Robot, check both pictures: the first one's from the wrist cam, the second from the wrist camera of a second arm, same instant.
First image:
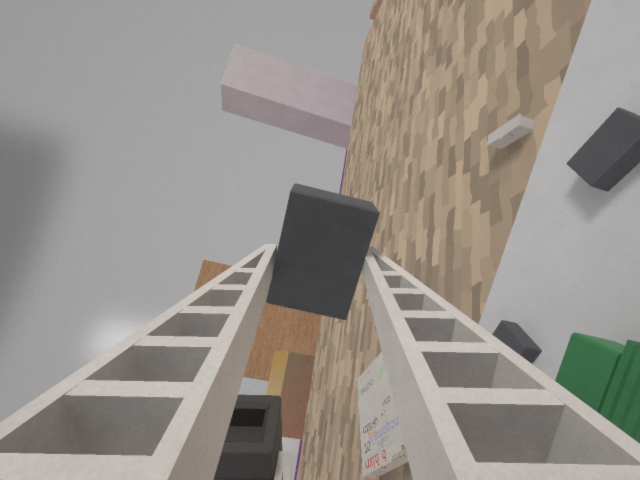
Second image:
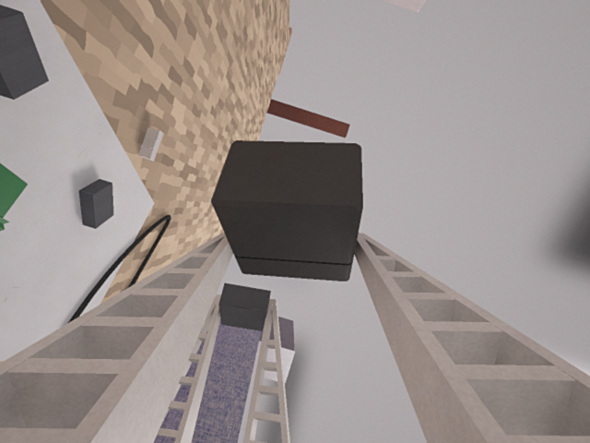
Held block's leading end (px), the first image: (306, 302)
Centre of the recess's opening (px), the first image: (225, 420)
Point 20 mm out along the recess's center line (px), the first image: (222, 383)
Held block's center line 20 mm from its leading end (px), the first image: (319, 254)
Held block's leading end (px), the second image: (245, 296)
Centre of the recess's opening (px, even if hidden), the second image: (297, 247)
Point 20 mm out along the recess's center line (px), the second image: (299, 268)
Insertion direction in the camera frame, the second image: [-0.06, -0.60, -0.80]
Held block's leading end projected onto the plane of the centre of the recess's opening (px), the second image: (220, 244)
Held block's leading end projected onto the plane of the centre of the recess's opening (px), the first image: (305, 423)
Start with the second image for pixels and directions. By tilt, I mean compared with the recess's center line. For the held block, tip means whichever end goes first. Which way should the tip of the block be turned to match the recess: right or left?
Left
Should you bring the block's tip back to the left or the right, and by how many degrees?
The left, 12°
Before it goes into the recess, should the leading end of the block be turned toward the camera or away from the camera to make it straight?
away
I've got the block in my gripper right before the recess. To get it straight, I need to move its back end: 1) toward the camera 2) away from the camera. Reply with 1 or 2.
1
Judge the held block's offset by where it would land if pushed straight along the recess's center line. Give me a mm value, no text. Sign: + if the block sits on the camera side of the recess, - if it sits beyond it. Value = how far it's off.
-13
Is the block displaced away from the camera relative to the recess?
Yes
